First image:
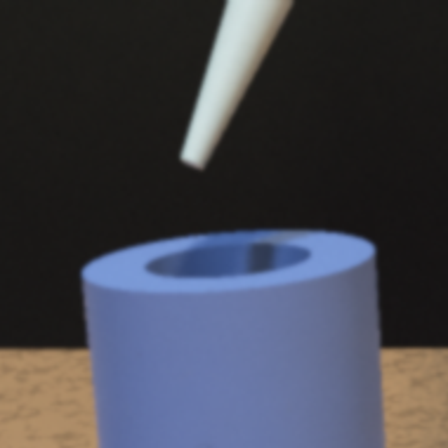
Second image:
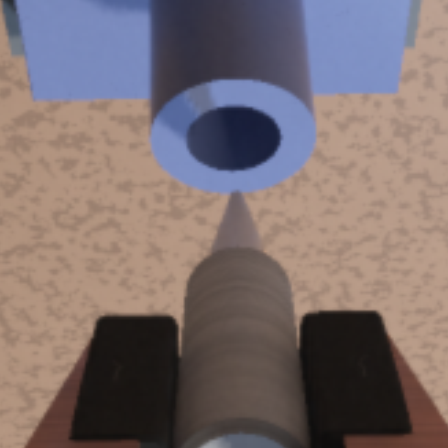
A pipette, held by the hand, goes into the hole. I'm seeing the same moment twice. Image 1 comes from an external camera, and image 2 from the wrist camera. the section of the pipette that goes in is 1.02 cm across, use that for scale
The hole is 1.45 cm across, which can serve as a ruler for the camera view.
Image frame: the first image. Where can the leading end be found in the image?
(192,163)
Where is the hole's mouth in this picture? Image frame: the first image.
(227,260)
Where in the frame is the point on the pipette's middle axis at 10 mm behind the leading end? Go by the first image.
(237,54)
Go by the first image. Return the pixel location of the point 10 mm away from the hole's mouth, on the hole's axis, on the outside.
(219,145)
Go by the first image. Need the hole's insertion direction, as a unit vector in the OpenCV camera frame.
[0.09, 0.95, 0.31]
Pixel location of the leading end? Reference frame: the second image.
(236,196)
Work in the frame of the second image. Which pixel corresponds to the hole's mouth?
(233,139)
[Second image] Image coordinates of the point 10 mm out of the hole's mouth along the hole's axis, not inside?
(235,189)
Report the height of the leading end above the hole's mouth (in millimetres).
8.9
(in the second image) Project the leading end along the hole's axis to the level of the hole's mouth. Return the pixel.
(234,152)
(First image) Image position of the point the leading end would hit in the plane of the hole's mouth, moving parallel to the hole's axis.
(200,266)
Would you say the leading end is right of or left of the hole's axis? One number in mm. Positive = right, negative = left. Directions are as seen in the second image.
0.1
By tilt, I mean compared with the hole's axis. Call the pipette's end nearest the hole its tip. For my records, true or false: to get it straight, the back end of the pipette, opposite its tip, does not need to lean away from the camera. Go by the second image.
False
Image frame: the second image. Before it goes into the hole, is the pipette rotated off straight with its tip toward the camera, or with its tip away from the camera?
It's rotated with its tip away from the camera.
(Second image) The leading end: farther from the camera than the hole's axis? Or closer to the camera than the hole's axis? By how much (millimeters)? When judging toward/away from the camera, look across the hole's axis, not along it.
2.9 mm farther
